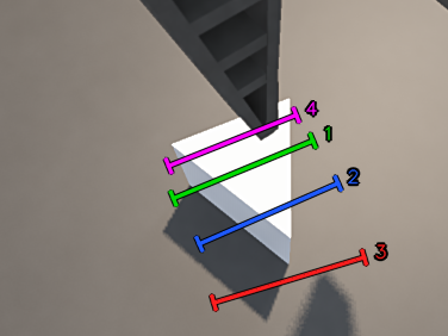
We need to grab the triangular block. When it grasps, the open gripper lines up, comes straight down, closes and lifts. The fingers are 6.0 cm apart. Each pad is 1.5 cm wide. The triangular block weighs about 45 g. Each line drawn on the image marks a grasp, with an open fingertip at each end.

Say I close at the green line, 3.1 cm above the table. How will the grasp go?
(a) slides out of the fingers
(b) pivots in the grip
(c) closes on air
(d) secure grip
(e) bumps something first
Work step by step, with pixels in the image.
Open fingertips: (173, 198) and (312, 140)
Way in: clear.
The fingers overlap it by 0.6 cm from their tips.
Width at the pads: 3.9 cm
Once gripped, the pads press on it about 25° from head-on.
Weight: about 45 g
Center of mass: (252, 177), 0.1 cm horizontally from the middle of where it's gripped
The pads can hold that.
Answer: d
